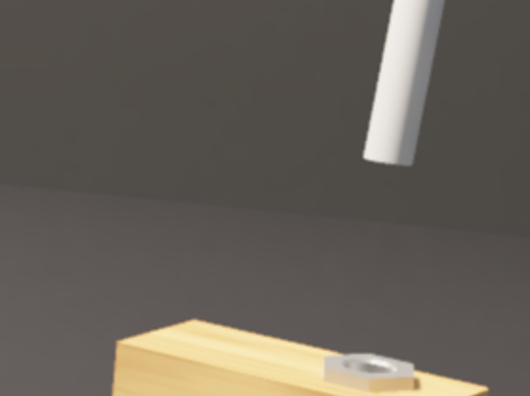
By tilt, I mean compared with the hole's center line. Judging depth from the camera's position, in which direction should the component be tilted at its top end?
Toward the camera's position

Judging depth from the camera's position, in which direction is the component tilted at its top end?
Away from the camera's position

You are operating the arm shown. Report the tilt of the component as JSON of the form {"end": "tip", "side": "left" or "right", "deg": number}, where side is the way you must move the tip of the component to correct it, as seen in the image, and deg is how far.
{"end": "tip", "side": "right", "deg": 5}

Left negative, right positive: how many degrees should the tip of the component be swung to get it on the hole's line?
5°

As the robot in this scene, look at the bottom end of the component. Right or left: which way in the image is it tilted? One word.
left
